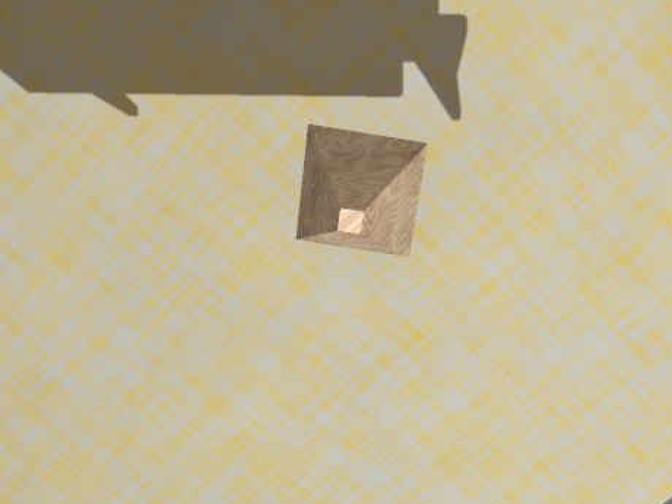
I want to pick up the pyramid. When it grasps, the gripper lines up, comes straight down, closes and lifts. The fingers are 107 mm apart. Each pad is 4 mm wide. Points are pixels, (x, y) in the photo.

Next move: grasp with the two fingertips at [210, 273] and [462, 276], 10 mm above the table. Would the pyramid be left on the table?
Yes
